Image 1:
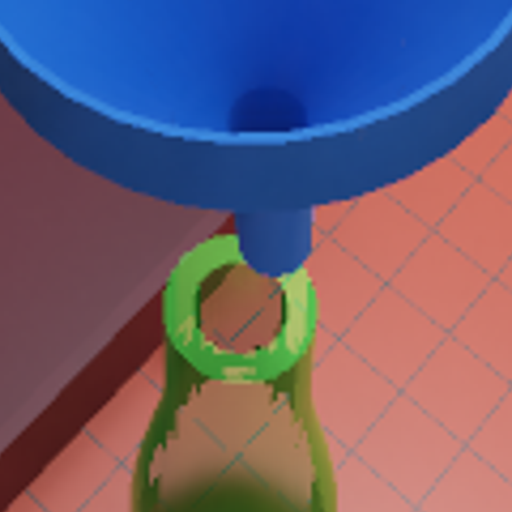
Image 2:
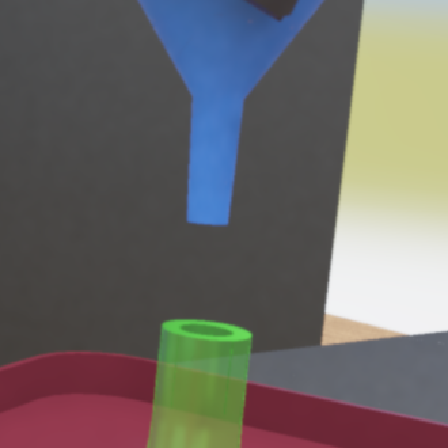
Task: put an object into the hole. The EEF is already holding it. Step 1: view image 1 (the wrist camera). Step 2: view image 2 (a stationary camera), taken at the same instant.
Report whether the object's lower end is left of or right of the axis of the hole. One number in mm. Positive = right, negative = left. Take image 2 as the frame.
-2.1
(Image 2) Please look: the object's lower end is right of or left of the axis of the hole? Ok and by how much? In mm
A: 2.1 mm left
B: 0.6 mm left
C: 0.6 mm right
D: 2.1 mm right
A
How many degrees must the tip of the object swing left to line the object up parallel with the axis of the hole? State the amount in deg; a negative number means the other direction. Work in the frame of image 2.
1
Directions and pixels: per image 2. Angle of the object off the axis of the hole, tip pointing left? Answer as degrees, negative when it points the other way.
-1
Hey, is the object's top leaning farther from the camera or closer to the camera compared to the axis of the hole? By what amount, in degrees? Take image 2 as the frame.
farther, 3 degrees
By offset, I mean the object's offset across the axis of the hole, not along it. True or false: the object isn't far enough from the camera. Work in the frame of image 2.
True
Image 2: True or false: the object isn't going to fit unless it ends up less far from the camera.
False
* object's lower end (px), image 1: (274, 242)
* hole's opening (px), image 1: (240, 306)
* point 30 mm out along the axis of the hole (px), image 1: (245, 164)
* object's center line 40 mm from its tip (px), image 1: (261, 20)
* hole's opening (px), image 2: (206, 330)
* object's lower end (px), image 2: (207, 222)
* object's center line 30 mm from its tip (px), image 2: (221, 58)
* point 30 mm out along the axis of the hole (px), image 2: (224, 172)
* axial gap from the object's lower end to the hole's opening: 20.8 mm
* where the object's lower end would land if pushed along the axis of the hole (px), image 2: (195, 333)
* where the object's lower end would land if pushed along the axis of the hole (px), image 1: (269, 337)
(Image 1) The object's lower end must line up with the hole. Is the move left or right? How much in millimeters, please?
left, 3.3 mm
